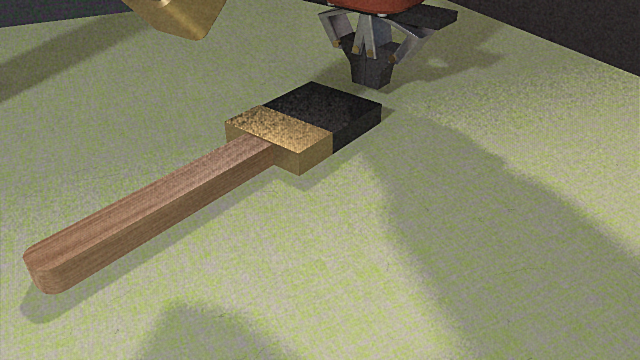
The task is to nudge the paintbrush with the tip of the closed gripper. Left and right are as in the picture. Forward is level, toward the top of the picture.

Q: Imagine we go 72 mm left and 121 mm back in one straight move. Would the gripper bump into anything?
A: Yes.
